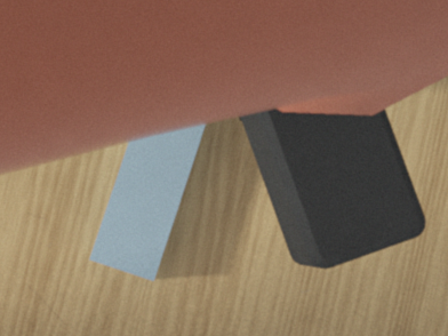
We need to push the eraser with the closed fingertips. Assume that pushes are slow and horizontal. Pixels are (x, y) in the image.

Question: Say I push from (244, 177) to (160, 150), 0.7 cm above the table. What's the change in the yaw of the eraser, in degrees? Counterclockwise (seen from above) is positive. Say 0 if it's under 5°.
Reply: 31
